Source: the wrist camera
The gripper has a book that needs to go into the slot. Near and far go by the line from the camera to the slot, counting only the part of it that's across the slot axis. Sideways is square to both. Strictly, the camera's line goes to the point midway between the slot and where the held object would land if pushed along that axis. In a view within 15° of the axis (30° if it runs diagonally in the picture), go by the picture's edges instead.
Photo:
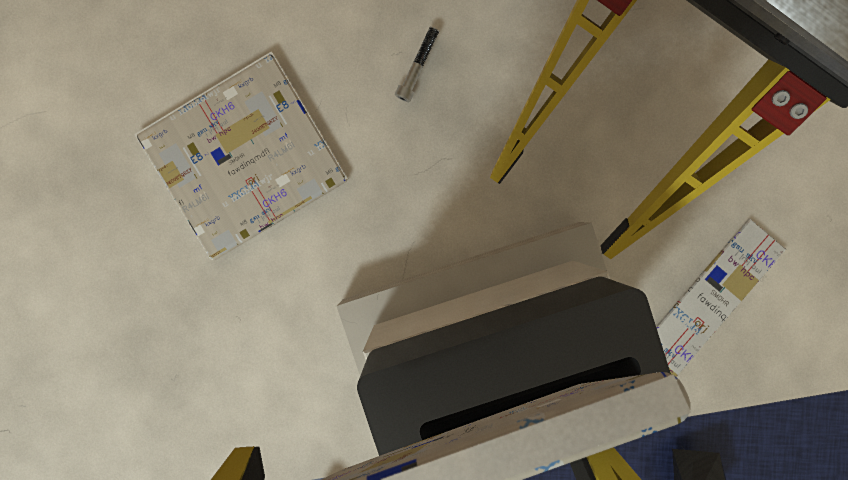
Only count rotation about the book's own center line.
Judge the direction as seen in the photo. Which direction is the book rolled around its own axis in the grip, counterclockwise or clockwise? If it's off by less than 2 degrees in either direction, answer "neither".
Counterclockwise
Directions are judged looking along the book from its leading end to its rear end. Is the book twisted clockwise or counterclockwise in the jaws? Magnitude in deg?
Clockwise, 15 degrees
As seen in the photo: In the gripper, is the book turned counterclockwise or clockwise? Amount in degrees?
Counterclockwise, 15 degrees
